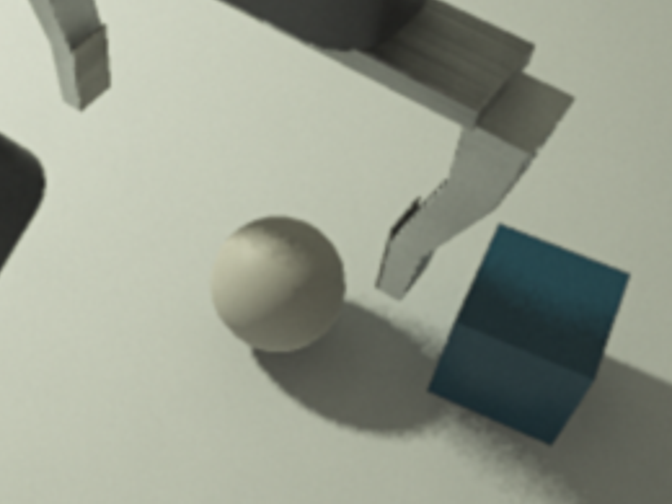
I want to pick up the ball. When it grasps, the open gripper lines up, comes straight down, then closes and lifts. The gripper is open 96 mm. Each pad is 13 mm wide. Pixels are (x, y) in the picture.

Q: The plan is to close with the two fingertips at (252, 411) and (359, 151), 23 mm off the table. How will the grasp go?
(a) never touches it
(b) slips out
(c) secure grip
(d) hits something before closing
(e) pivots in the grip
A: c
